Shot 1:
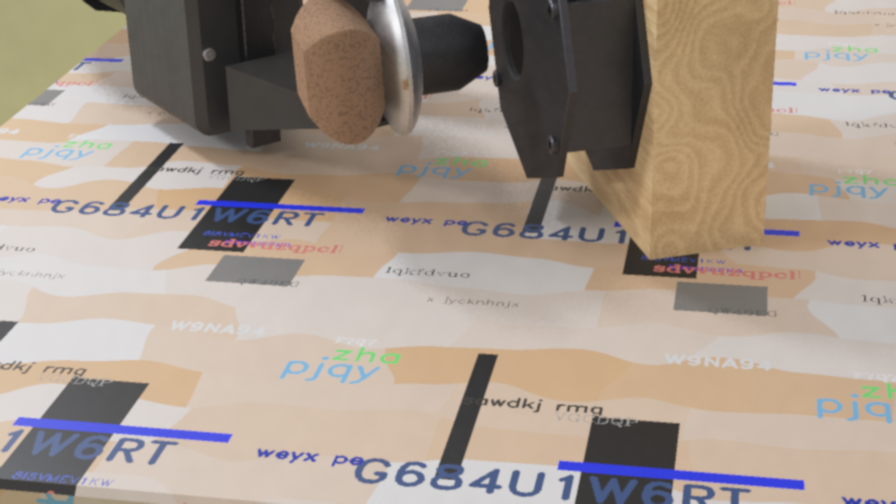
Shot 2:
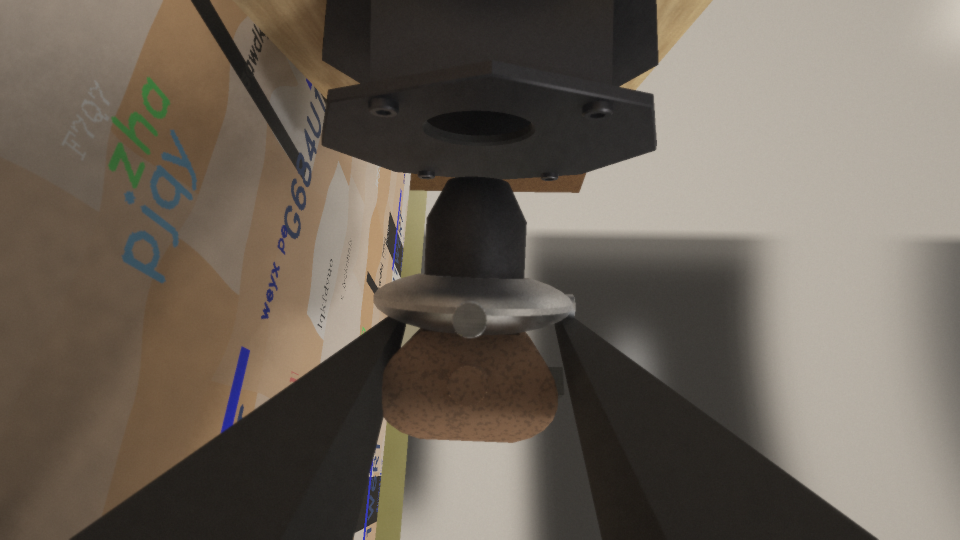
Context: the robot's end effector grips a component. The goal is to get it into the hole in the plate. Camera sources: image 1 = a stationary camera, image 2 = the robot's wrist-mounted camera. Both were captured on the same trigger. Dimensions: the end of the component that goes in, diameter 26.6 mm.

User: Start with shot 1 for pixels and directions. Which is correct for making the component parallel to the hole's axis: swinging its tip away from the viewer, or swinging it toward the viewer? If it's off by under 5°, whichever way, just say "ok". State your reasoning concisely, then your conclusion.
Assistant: If it were straight, the component would be seen about 76° from end-on
It's seen about 77° from end-on
Its tail end leans 77 - 76 = 1° away from the viewer, so its tip points toward the viewer
Answer: ok
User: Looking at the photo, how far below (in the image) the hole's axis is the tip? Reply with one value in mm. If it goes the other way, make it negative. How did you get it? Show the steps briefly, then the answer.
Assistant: Tip at [482, 48], hole at [512, 39]
Gap along the axis ≈ 12.2 mm
Pushed straight in, it lands at [516, 44]
Its miss has a component of 5.0 px toward the bottom of the picture
Scale that way ≈ 2.89 px/mm
Offset = 5.0 / 2.89 = 1.7 mm
Answer: 1.7
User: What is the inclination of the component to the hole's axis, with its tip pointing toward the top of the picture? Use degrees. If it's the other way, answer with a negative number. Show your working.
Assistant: Tip at [482, 48]
50 mm back along its center line: [340, 67]
If it were straight, that would be at [340, 63]
The difference has a component of 4.3 px toward the bottom of the picture
At about 2.97 px/mm, that's 4.3 / 2.97 = 1.4 mm
Its tail end leans asin(1.4 / 50) = 2° that way, so its tip points toward the top of the picture
Answer: 2
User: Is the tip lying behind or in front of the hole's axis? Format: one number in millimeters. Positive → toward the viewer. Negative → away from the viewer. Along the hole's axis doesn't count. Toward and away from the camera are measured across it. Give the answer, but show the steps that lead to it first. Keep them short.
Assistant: Shot 1: tip at [482, 48], hole at [512, 39]
Shot 2: tip at [478, 182], hole at [478, 130]
Let g be the gap along the axis, d the offset away from shot 1's camera, and s the offset downward in shot 1
s ≈ 1.7 mm
In shot 1 it looks 10.5 mm out along the axis: 0.97 g + 0.26 d = 10.5
In shot 2 it looks 13.2 mm out along the axis: 0.96 g - 0.28 d + 0.1 s = 13.2
Solving: g = 12.1 mm, d = -4.9 mm
Answer: 4.9
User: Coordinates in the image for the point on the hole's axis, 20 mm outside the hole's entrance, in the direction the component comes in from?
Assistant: [456, 45]
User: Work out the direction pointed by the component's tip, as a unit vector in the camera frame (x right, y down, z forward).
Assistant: [0.97, -0.16, 0.19]
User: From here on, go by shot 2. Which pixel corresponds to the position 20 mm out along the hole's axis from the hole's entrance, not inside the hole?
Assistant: [477, 209]
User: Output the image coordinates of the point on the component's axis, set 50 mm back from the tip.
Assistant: [470, 370]
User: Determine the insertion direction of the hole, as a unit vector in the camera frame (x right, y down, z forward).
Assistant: [0.01, -1.00, -0.01]
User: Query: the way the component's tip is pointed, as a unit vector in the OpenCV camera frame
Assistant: [0.04, -1.00, -0.02]
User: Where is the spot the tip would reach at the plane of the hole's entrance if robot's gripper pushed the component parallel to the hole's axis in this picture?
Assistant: [479, 136]
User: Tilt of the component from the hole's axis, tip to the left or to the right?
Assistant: Right
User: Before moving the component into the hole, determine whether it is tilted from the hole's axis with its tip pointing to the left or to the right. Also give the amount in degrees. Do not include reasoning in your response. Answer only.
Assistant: Right, 2°
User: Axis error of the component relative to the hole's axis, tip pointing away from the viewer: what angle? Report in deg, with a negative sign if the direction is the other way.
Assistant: 0
